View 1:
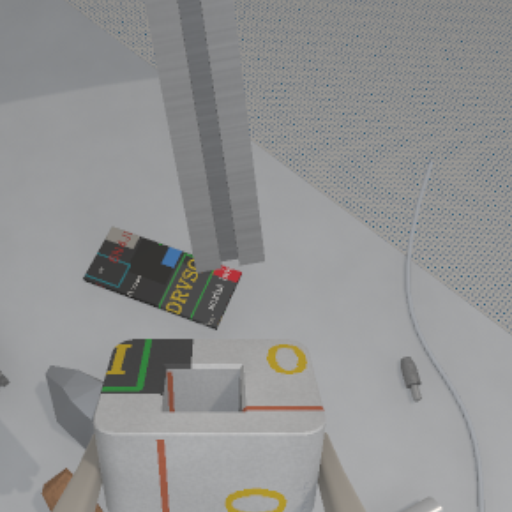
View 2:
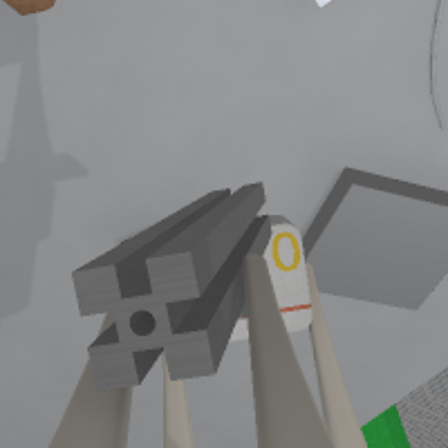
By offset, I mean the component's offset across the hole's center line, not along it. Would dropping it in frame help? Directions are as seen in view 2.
Yes
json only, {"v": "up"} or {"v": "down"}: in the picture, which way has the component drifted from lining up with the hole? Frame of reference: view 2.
{"v": "up"}
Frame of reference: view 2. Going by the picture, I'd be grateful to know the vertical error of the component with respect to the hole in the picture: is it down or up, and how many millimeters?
Up, 27.9 mm
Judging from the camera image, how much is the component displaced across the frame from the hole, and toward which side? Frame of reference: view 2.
1.1 mm toward the right
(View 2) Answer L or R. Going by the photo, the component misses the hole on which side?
R
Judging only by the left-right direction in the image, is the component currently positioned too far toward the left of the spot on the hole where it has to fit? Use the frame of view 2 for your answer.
No
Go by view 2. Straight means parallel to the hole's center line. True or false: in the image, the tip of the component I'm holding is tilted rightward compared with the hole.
True
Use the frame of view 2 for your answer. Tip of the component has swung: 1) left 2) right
2
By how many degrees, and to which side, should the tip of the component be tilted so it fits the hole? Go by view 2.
9° to the left
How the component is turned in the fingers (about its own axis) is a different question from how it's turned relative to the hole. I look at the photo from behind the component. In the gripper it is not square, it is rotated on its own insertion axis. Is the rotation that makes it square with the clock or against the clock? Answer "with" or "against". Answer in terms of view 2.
with
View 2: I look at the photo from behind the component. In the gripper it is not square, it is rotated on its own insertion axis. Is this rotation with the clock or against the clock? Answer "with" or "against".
against
